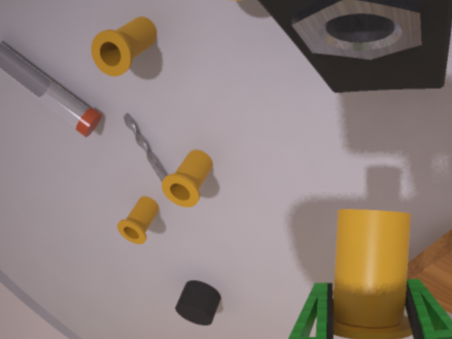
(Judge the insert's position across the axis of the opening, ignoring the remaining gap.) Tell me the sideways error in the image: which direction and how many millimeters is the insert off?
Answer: Right, 3 mm
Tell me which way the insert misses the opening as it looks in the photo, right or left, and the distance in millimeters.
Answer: Right, 3 millimeters
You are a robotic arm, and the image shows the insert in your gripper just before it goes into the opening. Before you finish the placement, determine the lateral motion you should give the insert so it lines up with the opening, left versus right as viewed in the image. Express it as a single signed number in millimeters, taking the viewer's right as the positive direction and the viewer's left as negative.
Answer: -3 mm
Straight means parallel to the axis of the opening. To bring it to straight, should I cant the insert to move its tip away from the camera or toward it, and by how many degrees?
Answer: Tip toward the camera, 2°
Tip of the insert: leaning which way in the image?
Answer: Right
